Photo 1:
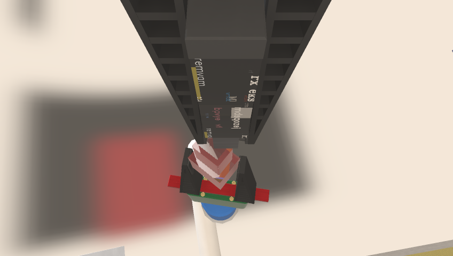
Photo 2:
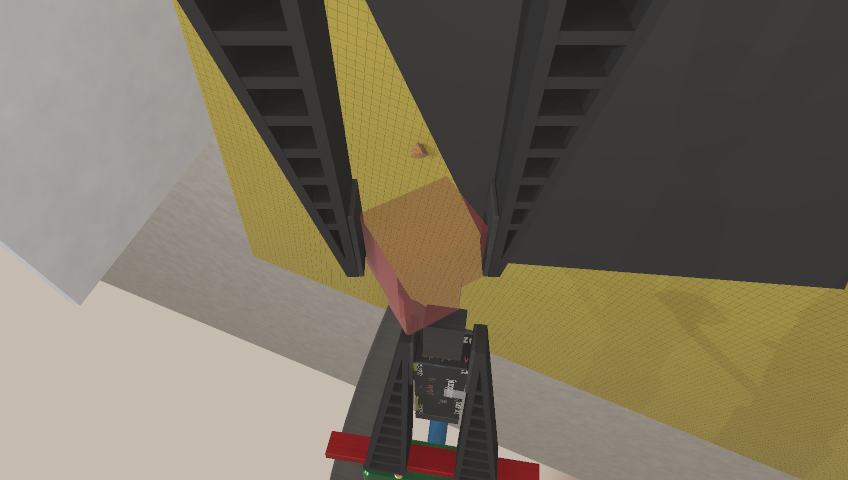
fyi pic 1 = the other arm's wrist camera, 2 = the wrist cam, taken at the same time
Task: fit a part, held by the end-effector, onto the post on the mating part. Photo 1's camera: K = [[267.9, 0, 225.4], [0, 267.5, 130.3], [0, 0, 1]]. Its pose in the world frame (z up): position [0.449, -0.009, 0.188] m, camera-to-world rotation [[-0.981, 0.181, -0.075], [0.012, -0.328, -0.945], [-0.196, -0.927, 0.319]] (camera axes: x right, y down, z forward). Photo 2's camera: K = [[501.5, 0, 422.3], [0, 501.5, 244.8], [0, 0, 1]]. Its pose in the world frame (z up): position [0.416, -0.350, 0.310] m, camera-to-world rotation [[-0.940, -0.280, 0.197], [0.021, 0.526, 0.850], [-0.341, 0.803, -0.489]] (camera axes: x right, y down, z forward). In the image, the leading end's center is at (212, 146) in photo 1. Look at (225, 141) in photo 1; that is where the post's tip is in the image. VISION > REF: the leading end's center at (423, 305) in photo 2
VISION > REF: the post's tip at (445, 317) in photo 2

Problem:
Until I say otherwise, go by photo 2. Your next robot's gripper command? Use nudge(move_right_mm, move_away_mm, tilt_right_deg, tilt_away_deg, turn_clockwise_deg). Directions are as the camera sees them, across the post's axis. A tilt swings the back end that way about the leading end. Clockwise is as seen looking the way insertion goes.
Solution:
nudge(8.4, -3.9, 0, 0, 38)
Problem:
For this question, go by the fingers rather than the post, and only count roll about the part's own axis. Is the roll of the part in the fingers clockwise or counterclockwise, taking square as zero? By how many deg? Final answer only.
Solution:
counterclockwise, 30°
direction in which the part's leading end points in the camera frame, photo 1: [0.00, -0.38, -0.92]
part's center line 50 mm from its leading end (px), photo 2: (423, 224)
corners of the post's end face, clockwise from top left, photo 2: (426, 304), (467, 309), (465, 331), (423, 326)
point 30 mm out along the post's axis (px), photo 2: (448, 275)
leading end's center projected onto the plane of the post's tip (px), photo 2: (423, 307)
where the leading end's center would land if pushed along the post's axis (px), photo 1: (212, 146)
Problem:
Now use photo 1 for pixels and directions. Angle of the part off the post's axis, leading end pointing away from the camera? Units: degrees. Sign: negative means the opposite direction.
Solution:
0
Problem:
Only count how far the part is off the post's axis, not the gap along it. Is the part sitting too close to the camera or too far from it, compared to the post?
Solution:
Too close
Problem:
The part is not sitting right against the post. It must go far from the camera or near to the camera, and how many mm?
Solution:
Far from the camera, by 2.4 mm.
